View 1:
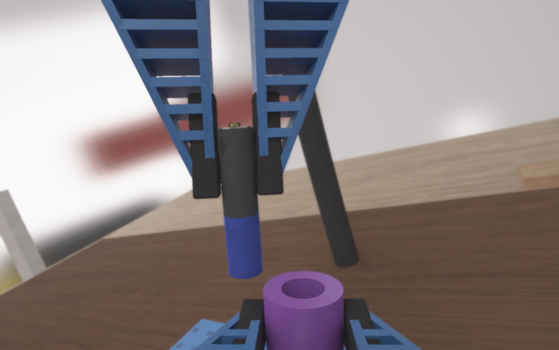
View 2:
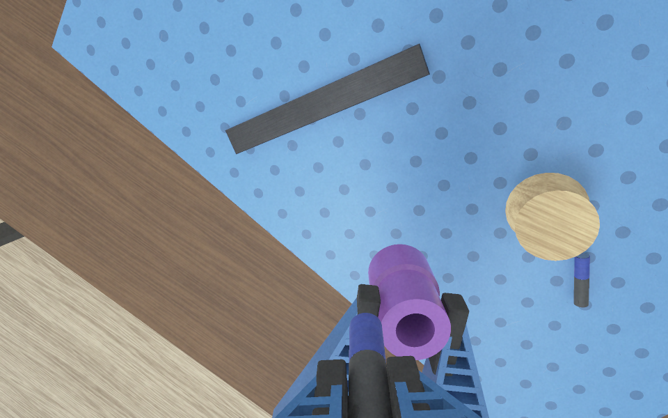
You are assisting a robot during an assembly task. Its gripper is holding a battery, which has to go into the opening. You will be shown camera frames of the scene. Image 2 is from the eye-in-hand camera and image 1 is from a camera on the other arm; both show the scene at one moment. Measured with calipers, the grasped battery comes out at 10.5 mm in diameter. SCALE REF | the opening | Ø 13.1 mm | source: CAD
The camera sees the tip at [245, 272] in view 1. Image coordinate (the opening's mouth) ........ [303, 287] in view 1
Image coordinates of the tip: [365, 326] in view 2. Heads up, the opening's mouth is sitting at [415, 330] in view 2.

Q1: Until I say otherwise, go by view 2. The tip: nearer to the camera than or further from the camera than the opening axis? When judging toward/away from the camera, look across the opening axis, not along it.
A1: nearer
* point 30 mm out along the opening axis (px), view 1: [299, 188]
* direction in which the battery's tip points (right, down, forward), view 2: [0.05, -0.31, 0.95]
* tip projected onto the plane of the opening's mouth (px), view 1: [246, 285]
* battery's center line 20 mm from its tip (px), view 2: [367, 368]
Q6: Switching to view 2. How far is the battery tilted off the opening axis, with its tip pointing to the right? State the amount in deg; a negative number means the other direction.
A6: 1
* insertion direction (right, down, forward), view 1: [0.04, 0.99, 0.13]
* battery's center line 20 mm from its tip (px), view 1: [240, 208]
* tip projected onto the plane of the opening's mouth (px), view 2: [365, 318]
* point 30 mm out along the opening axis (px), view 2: [434, 396]
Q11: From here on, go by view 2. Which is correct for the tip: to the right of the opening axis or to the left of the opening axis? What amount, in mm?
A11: 15.8 mm left
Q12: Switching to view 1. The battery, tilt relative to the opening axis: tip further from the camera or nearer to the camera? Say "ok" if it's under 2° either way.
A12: ok
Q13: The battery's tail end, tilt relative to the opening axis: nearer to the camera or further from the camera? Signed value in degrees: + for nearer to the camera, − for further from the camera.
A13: 1
